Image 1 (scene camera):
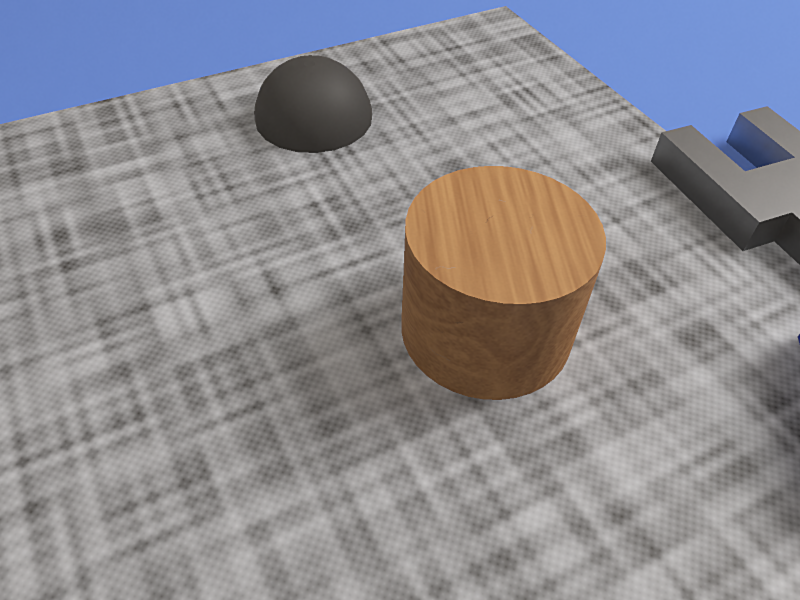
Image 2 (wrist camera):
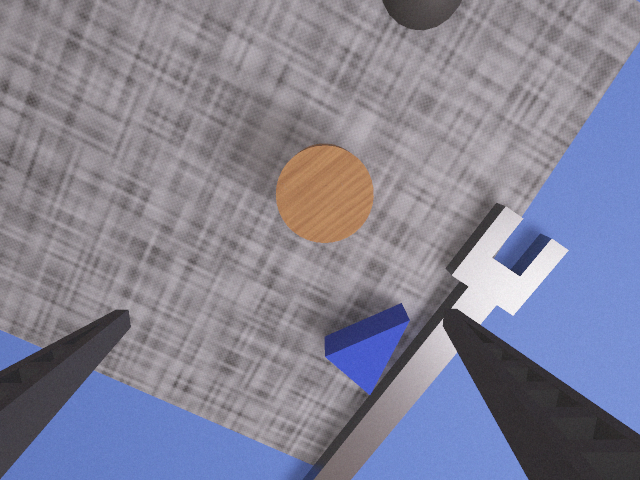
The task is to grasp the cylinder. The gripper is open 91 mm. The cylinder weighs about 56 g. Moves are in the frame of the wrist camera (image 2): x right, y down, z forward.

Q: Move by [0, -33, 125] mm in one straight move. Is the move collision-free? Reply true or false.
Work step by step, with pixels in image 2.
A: Path of the gripper's tip: [286, 317] to [303, 221]
Height above the table: 152 mm to 23 mm
Nothing is in the way.
Answer: true

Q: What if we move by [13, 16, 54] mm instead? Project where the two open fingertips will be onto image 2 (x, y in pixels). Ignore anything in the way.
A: [219, 331] and [434, 330]

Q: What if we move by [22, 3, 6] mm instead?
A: [210, 324] and [507, 323]

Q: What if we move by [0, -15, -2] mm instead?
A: [125, 266] and [446, 265]

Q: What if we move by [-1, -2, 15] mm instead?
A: [148, 302] and [426, 301]

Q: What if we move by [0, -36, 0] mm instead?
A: [129, 194] and [443, 193]

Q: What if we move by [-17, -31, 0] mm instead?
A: [69, 211] and [383, 210]

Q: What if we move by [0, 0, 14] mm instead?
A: [150, 309] and [430, 309]
